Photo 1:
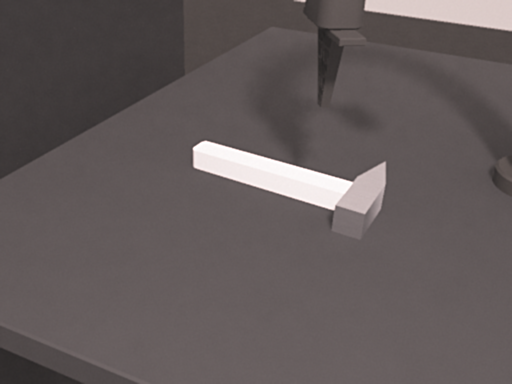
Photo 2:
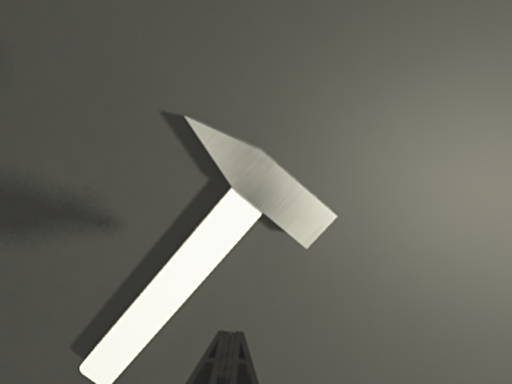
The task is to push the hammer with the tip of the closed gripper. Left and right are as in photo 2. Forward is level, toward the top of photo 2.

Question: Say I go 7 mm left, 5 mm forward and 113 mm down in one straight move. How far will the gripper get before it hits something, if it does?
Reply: About 94 mm
